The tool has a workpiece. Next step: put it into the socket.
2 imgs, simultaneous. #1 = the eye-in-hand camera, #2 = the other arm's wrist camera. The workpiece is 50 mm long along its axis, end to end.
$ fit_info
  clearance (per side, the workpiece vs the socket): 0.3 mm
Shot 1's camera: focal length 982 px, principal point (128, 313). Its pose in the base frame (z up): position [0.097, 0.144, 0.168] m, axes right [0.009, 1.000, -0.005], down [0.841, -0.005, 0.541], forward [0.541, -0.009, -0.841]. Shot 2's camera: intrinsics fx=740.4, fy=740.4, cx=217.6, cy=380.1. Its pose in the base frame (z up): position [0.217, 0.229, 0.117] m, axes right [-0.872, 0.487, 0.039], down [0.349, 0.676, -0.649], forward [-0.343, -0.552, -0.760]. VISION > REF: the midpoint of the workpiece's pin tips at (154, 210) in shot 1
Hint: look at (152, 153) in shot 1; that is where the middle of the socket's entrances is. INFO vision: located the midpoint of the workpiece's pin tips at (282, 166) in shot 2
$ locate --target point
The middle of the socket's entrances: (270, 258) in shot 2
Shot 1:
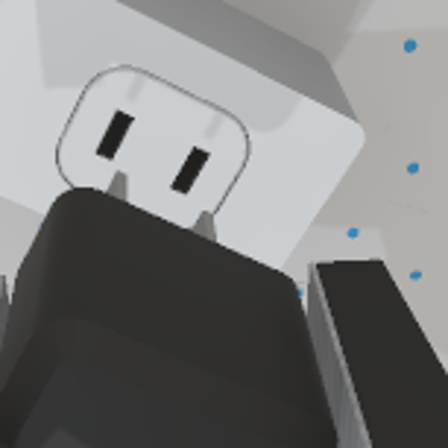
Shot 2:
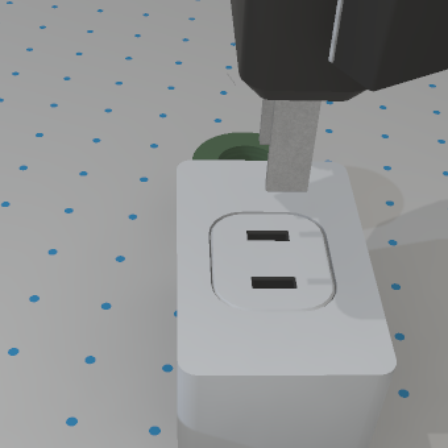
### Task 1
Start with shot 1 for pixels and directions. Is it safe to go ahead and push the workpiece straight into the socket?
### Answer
Yes. It's lined up and straight, so push it straight in.

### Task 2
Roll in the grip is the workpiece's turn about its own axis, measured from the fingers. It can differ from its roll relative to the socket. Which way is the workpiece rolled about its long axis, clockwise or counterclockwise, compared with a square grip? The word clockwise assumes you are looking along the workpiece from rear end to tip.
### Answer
clockwise
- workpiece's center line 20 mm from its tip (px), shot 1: (157, 288)
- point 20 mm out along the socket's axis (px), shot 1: (154, 214)
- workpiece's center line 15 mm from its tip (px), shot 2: (293, 74)
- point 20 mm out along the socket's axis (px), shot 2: (282, 159)
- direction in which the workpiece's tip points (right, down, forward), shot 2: [-0.04, 0.65, 0.76]
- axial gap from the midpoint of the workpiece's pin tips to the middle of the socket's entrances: 19 mm
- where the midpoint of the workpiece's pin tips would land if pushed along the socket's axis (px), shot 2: (270, 258)
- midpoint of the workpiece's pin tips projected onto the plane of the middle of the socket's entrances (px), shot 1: (152, 153)

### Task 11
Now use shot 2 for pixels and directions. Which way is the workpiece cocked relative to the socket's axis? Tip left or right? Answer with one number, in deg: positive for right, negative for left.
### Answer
0

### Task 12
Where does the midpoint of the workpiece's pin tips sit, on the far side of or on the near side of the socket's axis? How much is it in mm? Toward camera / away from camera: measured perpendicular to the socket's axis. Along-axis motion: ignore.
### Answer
0 mm
